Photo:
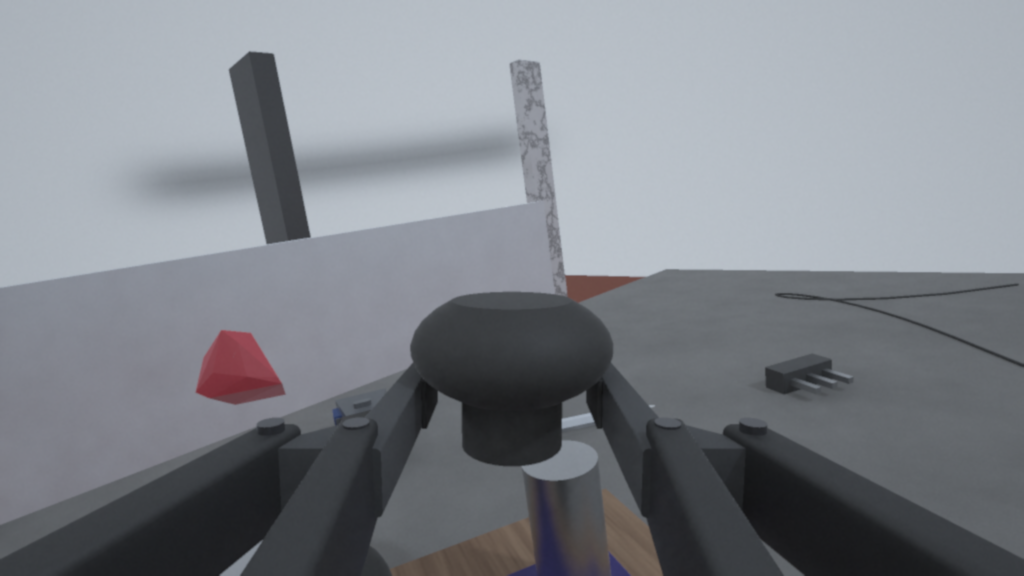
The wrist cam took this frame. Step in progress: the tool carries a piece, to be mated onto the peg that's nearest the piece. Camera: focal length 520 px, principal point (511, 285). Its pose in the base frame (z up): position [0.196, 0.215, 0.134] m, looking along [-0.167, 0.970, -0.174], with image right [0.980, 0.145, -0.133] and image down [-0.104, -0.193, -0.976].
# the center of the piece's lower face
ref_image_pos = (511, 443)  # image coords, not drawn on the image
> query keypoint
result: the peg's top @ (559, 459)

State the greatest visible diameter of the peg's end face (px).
77 px
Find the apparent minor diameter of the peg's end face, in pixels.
39 px
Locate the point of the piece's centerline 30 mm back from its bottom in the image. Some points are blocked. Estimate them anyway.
(511, 332)
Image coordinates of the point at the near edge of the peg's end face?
(563, 479)
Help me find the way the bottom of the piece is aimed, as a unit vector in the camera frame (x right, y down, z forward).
[0.00, 0.99, 0.12]
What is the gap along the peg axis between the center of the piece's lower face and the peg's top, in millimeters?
10.9 mm
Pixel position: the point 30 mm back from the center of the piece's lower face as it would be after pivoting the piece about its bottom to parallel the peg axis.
(496, 335)
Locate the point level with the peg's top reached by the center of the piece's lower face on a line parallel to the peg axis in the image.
(517, 481)
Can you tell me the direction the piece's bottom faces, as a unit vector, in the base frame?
[-0.12, -0.08, -0.99]
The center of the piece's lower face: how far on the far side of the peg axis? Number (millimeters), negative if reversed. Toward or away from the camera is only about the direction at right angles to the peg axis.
-8.8
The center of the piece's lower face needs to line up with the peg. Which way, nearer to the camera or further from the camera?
Further
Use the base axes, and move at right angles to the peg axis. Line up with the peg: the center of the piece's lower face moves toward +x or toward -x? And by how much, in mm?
+x, 10.7 mm
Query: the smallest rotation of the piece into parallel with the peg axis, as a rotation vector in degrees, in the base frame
[4, -7, 0]
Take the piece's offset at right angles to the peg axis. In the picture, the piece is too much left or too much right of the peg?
Too much left
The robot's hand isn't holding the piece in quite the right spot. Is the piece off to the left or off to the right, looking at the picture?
It's off to the left.
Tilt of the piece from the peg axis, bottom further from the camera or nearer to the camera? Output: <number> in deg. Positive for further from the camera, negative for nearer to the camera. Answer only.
-3
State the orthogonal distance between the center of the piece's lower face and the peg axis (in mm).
15.2 mm
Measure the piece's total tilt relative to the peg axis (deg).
8°
